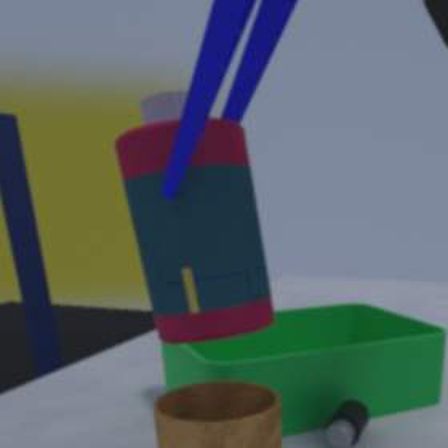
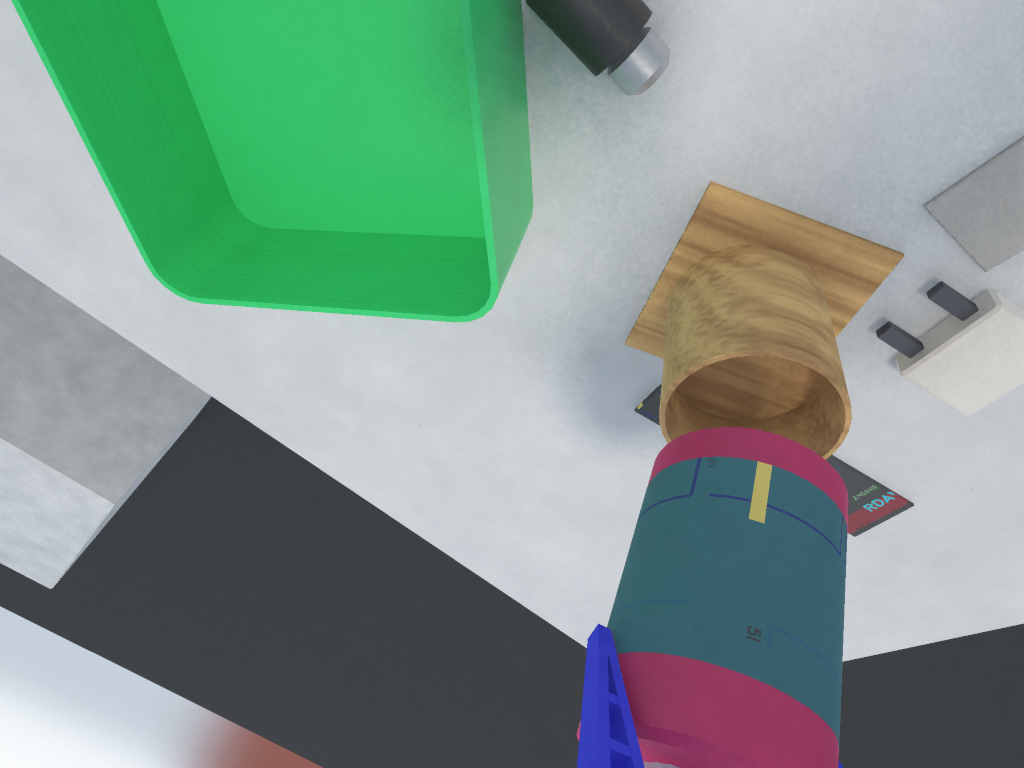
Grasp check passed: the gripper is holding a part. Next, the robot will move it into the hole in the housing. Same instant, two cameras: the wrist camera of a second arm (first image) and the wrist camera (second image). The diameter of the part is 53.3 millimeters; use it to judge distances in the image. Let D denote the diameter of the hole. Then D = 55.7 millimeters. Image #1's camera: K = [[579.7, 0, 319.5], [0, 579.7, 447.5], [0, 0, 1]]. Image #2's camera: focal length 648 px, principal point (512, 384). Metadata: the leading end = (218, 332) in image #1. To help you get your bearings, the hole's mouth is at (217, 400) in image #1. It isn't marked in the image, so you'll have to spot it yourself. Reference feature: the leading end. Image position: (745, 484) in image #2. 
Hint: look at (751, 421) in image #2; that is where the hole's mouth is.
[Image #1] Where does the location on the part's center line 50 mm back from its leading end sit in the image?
(195, 216)
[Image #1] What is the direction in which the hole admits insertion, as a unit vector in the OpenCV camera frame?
[0.00, 0.91, 0.42]
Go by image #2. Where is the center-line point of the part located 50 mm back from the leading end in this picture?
(718, 647)
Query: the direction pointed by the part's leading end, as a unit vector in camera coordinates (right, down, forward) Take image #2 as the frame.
[0.36, -0.69, 0.63]
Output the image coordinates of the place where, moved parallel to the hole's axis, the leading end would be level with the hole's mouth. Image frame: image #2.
(742, 411)
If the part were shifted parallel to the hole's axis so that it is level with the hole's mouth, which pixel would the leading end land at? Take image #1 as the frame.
(223, 396)
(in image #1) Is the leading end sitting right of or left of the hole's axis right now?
Right
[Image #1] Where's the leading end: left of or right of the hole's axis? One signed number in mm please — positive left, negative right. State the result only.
-2.8
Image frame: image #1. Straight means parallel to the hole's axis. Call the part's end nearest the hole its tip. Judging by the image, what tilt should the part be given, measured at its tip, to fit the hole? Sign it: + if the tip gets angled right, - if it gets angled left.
-7°
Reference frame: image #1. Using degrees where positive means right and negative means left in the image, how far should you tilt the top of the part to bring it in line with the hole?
7°
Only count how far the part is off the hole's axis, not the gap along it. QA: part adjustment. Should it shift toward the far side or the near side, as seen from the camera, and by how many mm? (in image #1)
Near side, 4.6 mm
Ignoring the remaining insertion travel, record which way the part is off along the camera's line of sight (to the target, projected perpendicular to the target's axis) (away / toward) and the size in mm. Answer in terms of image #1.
Away, 4.6 mm
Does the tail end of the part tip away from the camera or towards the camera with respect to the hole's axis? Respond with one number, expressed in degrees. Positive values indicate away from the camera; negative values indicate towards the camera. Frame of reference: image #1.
+7
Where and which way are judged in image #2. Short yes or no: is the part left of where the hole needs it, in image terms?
Yes
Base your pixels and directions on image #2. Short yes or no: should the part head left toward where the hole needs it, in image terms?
No
